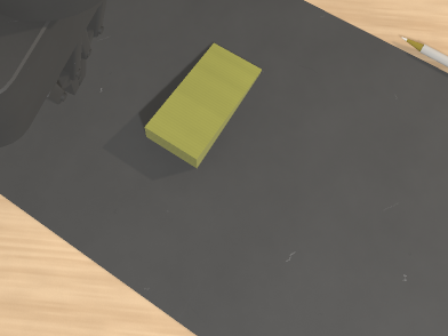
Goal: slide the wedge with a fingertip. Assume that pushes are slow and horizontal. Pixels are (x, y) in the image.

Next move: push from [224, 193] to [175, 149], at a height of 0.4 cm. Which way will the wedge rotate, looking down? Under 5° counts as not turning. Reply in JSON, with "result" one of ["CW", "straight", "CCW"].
{"result": "CW"}
